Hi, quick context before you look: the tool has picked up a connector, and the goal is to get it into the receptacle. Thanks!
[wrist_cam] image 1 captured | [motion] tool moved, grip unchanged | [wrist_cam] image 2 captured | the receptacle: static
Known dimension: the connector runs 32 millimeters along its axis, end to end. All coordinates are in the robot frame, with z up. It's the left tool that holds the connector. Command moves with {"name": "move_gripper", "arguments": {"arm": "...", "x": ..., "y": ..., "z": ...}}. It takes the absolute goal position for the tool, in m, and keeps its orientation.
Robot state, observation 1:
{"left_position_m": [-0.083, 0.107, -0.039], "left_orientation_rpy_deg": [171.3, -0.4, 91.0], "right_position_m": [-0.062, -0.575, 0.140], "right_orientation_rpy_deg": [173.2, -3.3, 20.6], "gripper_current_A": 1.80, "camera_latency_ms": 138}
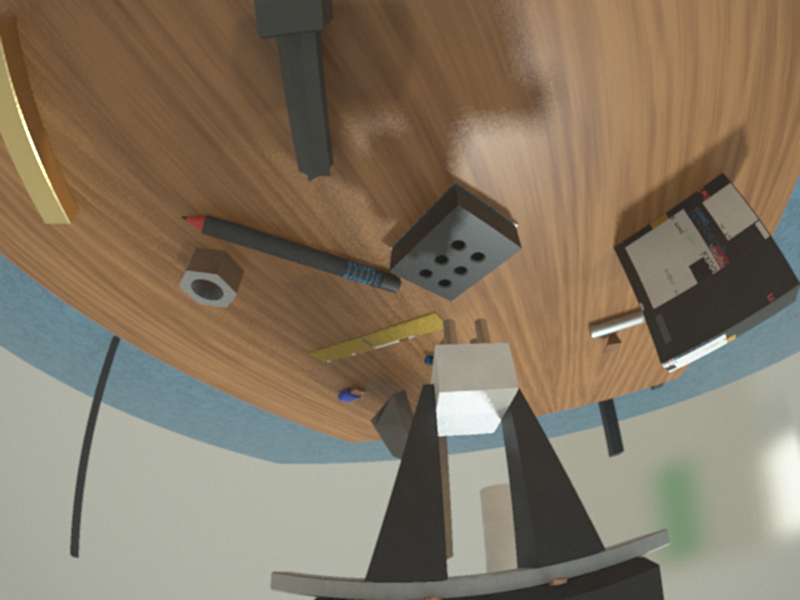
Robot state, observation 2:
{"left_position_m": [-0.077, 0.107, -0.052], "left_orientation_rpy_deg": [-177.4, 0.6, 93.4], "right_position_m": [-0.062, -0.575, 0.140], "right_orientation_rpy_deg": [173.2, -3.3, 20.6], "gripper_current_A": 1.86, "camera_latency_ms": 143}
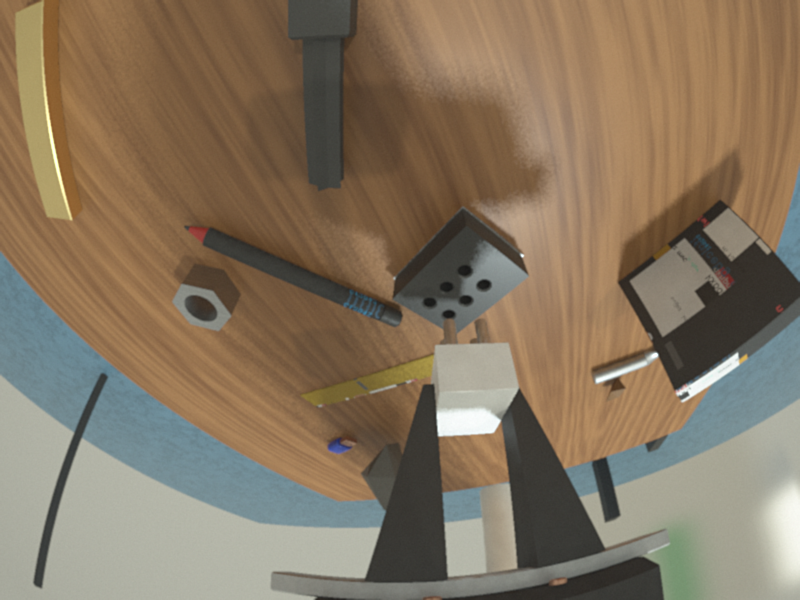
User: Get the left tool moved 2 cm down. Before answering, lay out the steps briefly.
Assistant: Now at [-0.077, 0.107, -0.052]
Move by [0.000, 0.000, -0.020]
x: -0.077 + 0.000 = -0.077
y: 0.107 + 0.000 = 0.107
z: -0.052 - 0.020 = -0.072
Answer: {"name": "move_gripper", "arguments": {"arm": "left", "x": -0.077, "y": 0.107, "z": -0.072}}
